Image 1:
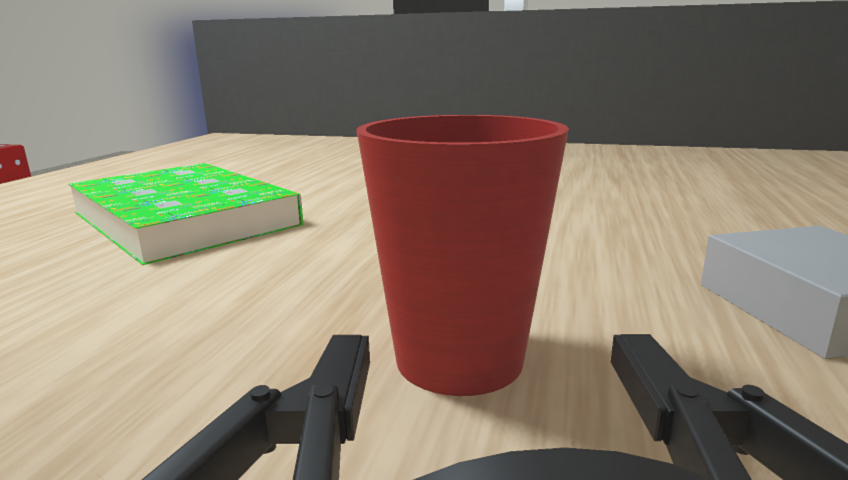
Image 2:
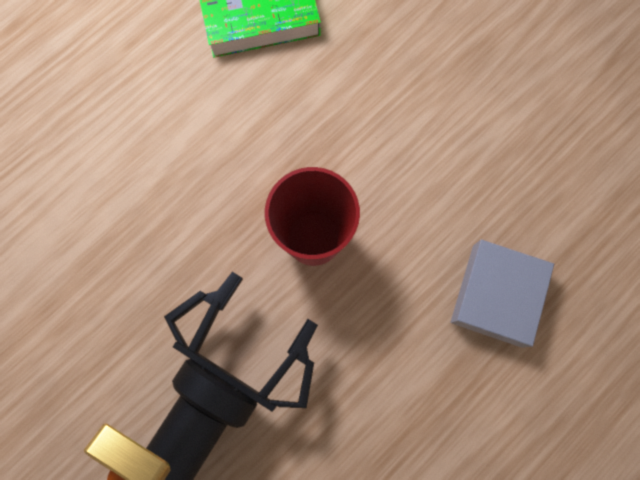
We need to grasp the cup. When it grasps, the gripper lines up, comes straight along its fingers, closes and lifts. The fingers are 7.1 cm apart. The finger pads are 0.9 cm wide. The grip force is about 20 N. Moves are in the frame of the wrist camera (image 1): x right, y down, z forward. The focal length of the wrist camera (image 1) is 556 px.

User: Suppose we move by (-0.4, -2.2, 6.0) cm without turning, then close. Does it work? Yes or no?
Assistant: Yes

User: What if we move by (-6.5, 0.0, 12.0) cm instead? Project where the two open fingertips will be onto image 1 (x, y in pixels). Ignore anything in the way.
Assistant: (266, 302) and (404, 302)

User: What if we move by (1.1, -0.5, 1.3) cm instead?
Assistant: (407, 326) and (632, 325)

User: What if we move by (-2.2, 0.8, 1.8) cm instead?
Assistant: (307, 363) and (525, 363)

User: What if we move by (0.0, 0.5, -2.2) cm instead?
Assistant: (361, 386) and (641, 386)

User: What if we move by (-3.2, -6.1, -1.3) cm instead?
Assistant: (249, 135) and (510, 132)

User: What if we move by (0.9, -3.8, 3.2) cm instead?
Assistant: (404, 223) and (607, 221)

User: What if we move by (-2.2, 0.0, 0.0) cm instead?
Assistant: (294, 348) and (535, 348)
